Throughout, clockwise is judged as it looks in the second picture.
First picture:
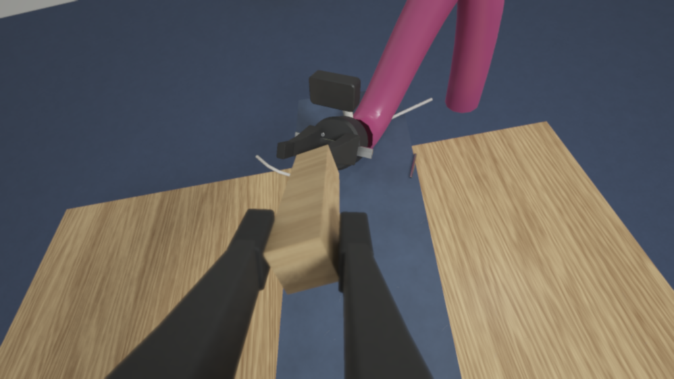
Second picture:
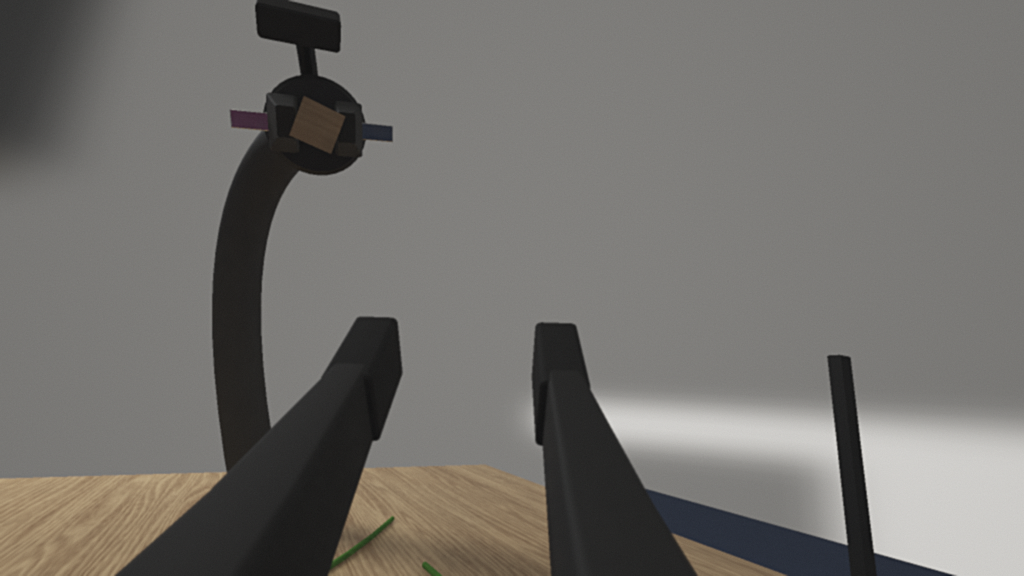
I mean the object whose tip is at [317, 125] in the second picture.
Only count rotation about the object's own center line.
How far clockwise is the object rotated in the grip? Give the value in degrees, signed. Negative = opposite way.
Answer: 21

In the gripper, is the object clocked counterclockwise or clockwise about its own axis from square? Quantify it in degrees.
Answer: Clockwise, 21°
